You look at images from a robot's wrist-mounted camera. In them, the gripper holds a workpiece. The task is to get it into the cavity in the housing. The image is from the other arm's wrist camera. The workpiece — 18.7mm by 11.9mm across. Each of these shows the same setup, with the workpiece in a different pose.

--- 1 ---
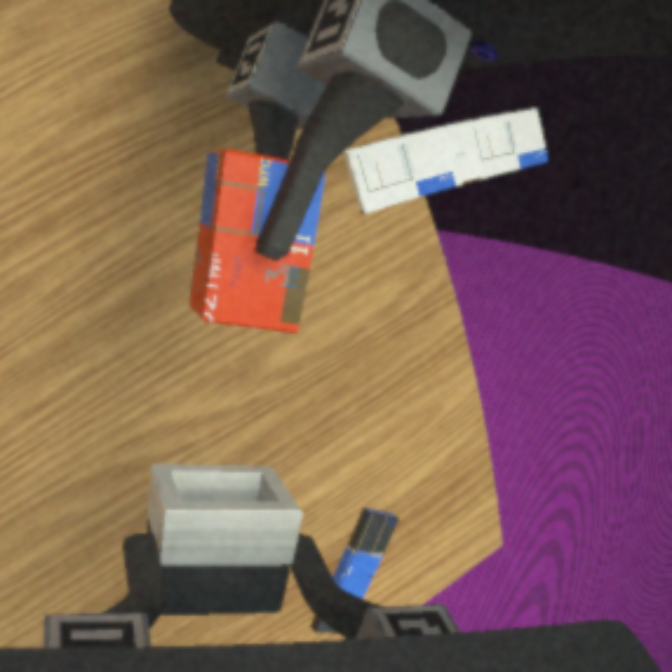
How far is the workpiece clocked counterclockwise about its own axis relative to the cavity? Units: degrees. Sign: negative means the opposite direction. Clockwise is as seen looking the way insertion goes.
2.2

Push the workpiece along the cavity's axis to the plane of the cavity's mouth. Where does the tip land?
(223, 486)

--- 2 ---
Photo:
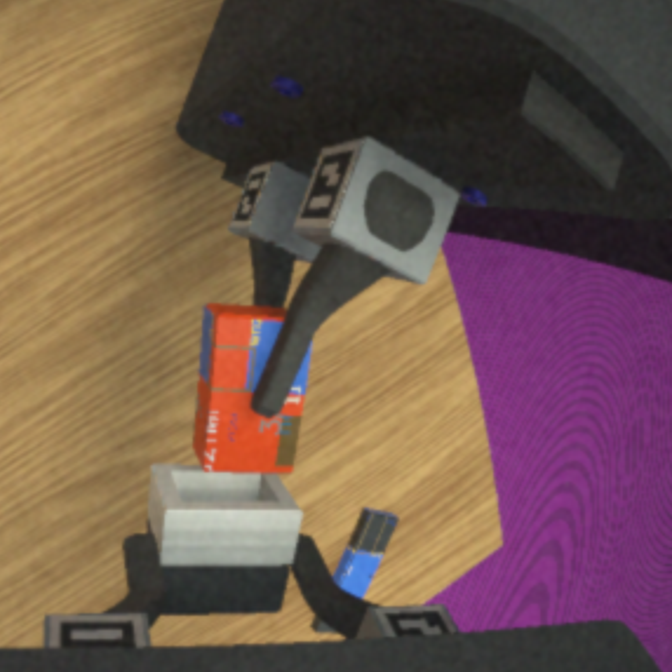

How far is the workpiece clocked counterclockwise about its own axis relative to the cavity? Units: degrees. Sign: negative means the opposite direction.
0.3

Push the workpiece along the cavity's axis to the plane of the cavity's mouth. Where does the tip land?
(237, 488)

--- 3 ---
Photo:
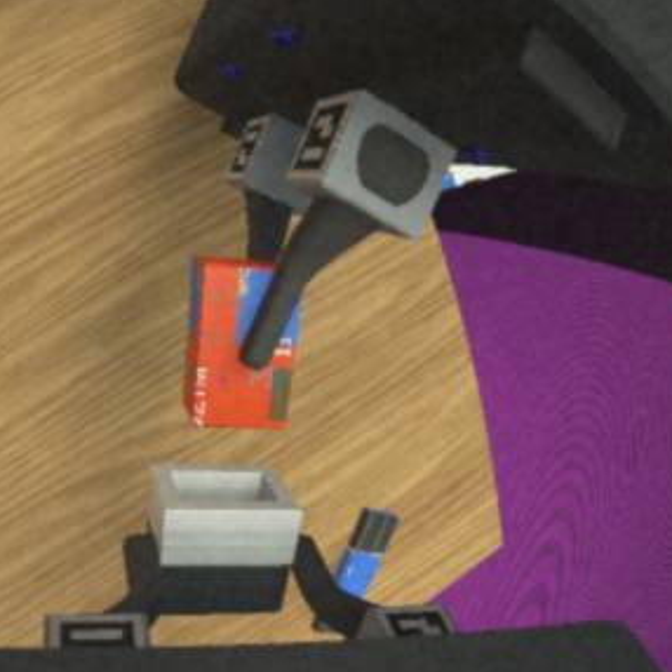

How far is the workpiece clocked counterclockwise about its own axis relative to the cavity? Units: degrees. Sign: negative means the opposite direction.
0.0

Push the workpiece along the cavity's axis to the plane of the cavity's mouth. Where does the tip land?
(224, 485)

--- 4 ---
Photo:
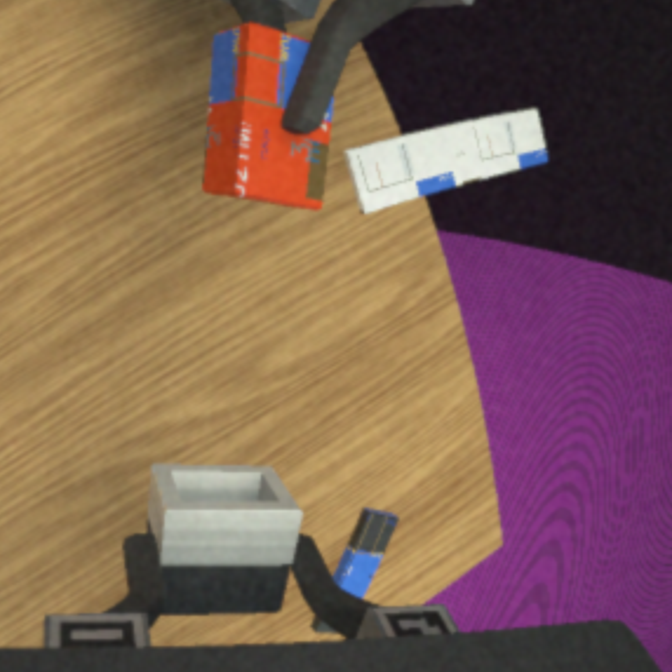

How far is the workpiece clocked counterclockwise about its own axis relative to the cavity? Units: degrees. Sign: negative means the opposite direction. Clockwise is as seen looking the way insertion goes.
16.8

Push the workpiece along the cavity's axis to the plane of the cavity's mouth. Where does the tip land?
(233, 489)
